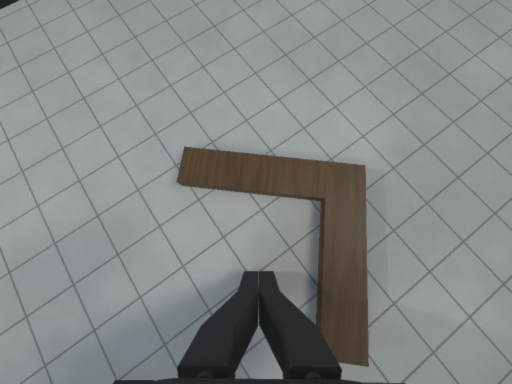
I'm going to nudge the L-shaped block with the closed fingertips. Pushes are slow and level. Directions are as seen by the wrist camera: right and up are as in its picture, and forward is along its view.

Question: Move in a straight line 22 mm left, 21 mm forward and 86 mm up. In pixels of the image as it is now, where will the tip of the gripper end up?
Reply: (229, 162)

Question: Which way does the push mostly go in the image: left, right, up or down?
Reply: up

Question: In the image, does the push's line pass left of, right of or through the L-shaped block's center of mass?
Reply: Left of it

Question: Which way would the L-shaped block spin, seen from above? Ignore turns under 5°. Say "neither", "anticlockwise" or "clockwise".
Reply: clockwise

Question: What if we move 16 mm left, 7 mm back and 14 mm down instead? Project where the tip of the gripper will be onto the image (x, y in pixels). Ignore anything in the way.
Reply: (232, 314)

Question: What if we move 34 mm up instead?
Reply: (258, 235)

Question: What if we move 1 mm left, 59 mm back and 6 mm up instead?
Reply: (257, 354)
